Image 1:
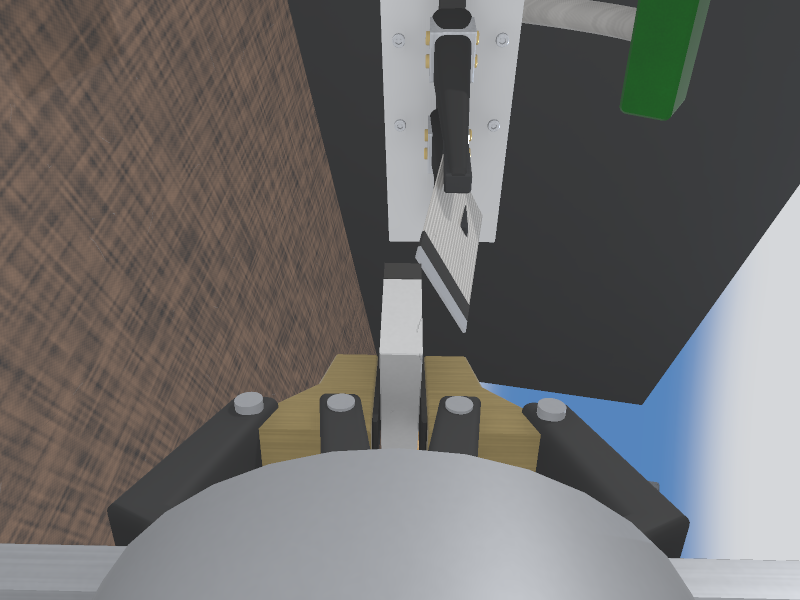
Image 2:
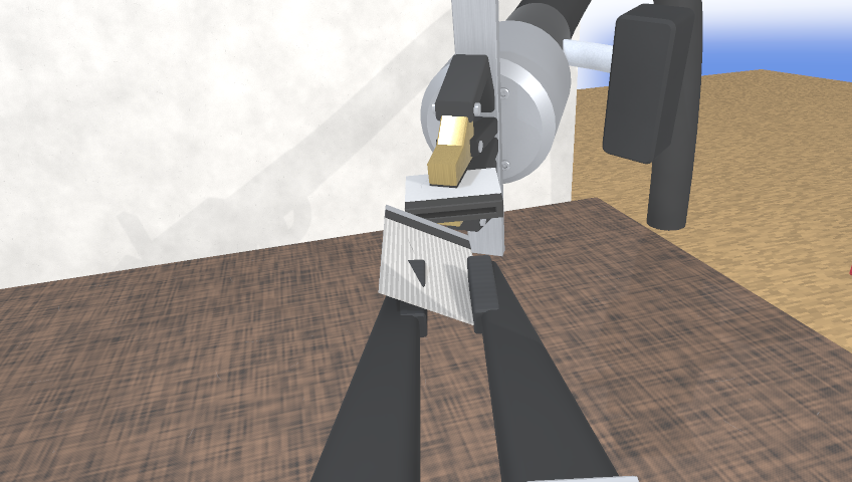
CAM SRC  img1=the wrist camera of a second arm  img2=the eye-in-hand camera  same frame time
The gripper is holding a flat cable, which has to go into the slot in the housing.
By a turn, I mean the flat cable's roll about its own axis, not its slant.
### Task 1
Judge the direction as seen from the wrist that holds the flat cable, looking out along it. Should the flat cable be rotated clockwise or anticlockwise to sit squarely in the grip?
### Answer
Anticlockwise
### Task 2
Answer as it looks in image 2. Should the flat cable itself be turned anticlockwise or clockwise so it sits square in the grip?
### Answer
Anticlockwise
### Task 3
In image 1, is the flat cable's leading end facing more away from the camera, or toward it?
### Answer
Toward
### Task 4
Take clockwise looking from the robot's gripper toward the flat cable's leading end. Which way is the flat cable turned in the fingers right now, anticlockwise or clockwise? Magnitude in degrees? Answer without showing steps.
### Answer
27° clockwise
